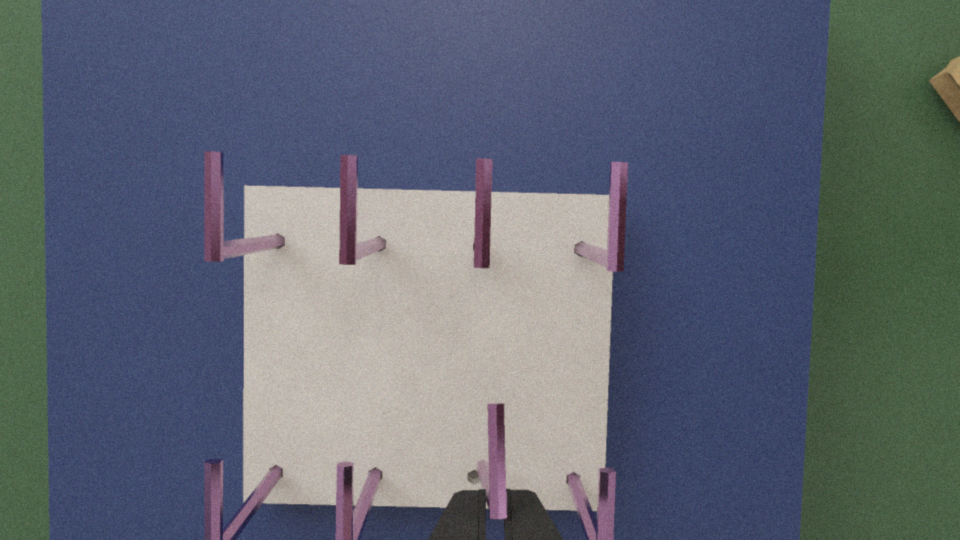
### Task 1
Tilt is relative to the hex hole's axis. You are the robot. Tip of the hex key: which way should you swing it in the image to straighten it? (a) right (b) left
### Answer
a
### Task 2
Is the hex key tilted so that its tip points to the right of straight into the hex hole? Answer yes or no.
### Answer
no
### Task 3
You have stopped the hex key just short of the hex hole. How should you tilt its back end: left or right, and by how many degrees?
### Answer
Left, 2.5°
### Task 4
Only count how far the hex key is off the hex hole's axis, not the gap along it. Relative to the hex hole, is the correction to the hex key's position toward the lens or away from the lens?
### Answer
Away from the lens
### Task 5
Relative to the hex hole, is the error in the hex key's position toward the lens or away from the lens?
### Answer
Toward the lens
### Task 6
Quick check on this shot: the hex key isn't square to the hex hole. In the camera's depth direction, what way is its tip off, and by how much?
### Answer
Away from the camera, 10.1°
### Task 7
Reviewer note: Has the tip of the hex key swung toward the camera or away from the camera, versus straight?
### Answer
The tip has swung 10.1° away from the camera.
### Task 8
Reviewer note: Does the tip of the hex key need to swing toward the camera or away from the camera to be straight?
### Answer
The tip needs to swing 10.1° toward the camera.
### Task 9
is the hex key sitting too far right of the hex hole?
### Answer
yes
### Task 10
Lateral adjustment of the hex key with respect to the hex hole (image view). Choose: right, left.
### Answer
Left
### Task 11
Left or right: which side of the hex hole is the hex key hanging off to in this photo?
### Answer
right
